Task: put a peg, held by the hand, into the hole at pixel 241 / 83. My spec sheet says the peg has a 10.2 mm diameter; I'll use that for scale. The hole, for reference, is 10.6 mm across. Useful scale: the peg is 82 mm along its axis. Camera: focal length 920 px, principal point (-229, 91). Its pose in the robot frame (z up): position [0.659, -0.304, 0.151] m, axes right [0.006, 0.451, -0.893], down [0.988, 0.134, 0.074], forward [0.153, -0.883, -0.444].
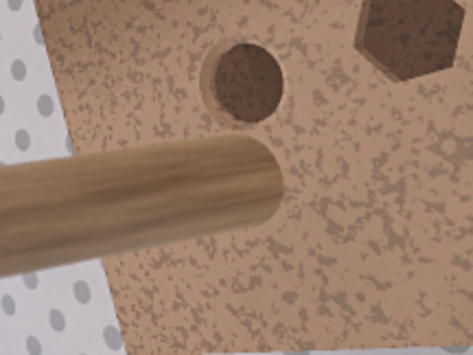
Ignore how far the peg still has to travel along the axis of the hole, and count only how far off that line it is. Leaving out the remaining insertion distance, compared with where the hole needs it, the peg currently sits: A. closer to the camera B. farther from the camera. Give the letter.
A
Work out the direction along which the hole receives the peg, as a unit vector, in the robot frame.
[0.00, 0.00, -1.00]
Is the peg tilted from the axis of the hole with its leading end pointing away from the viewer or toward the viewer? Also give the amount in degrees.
0°
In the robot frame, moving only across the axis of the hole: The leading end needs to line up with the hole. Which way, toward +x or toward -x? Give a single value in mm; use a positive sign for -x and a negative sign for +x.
7.5
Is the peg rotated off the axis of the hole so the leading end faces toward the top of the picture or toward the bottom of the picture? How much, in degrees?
0°
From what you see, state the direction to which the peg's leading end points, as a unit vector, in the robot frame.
[0.00, 0.00, -1.00]
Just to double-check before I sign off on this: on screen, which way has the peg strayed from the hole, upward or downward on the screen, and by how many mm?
Downward, 11.3 mm
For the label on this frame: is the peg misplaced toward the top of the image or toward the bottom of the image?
Bottom
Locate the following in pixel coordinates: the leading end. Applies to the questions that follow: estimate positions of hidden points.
(243, 179)
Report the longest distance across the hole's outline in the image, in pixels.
81
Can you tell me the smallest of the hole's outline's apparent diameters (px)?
72
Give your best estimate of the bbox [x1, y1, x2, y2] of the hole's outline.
[206, 43, 279, 123]
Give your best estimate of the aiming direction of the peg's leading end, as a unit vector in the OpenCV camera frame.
[0.89, -0.07, 0.45]
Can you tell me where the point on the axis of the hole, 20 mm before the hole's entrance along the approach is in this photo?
(131, 95)
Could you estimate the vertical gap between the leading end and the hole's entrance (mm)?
17.9
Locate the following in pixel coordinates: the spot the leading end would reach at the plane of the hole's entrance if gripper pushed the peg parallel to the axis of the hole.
(344, 162)
